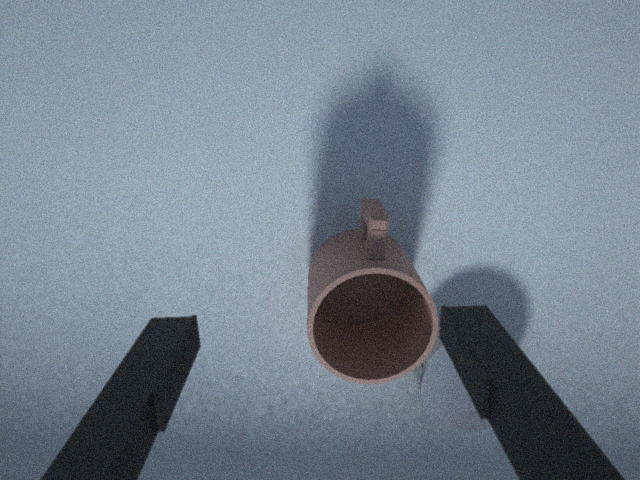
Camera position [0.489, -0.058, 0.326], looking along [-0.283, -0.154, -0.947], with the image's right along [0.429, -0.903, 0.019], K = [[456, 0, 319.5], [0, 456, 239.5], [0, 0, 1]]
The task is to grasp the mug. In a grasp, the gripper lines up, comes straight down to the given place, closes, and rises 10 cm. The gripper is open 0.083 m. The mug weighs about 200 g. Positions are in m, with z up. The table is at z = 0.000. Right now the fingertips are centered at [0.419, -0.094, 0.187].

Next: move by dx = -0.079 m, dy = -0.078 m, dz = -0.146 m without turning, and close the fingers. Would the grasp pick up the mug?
No.
